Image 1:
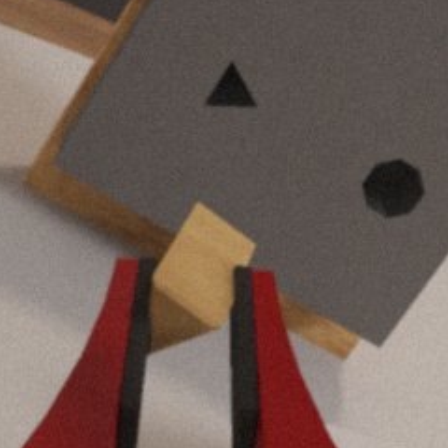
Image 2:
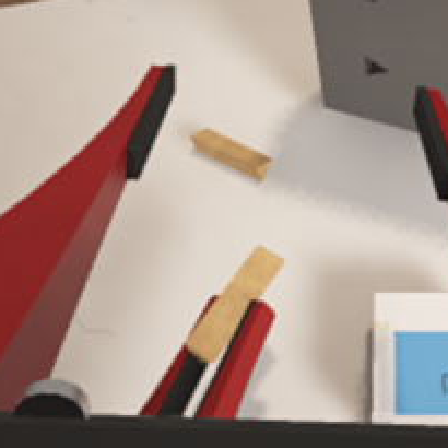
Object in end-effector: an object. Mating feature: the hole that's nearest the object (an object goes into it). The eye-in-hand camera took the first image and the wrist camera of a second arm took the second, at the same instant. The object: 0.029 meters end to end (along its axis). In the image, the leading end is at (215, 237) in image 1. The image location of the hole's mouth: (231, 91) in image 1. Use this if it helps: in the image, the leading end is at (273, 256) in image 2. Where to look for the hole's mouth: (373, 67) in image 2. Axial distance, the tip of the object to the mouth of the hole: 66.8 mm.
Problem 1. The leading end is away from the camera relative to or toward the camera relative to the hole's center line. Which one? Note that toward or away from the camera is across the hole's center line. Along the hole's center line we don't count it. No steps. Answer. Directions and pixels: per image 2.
Away
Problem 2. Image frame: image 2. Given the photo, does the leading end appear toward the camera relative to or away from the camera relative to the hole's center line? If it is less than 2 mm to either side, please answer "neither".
neither
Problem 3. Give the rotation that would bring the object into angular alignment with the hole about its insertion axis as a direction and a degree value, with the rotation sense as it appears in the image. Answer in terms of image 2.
clockwise 26.0 deg
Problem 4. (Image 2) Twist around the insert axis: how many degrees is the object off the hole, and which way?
26.0°, counterclockwise
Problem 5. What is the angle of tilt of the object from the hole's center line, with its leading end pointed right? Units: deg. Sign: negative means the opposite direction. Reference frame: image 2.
9.4
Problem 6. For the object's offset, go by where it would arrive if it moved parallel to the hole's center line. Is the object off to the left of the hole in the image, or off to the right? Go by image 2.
It's off to the left.
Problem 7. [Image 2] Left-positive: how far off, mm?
2.0 mm
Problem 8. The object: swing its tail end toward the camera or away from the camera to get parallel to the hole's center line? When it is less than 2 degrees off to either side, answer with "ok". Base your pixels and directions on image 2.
Toward
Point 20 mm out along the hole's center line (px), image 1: (232, 126)
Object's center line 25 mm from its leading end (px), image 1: (179, 308)
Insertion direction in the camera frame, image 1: [-0.08, -0.36, 0.93]
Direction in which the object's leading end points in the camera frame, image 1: [0.07, -0.27, 0.96]
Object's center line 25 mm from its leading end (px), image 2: (210, 343)
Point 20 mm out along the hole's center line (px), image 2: (349, 116)
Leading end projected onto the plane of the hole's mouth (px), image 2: (366, 67)
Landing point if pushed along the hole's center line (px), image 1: (216, 87)
